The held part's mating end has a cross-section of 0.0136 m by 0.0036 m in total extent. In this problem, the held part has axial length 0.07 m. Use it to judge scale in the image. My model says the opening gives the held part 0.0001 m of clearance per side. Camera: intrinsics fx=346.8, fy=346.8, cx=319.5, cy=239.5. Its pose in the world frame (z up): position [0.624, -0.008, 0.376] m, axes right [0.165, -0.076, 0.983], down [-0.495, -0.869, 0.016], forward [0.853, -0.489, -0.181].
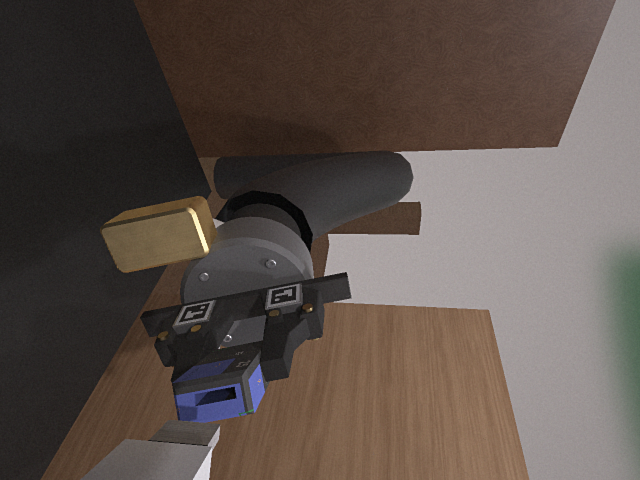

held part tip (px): (194, 428)
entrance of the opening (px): (214, 396)
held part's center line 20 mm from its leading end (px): (157, 476)
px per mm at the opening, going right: 3.1
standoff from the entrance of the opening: 22.2 mm
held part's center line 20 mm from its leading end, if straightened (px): (155, 477)
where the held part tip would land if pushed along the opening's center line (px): (221, 394)

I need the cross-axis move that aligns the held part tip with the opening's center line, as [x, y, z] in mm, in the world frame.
[-0.6, -0.3, -2.0]

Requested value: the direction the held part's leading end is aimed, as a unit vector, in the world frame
[0.82, -0.54, -0.18]

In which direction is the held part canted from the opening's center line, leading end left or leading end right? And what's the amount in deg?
left, 1°

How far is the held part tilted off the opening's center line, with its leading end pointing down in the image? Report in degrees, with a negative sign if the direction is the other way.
1

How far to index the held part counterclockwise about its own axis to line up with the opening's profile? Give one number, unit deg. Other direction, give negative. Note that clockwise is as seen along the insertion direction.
16

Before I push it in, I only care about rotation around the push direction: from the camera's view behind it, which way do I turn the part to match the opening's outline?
Counterclockwise

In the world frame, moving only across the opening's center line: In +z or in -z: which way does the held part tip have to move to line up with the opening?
-z

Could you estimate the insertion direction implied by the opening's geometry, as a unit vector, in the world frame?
[0.83, -0.53, -0.15]
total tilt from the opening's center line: 2°
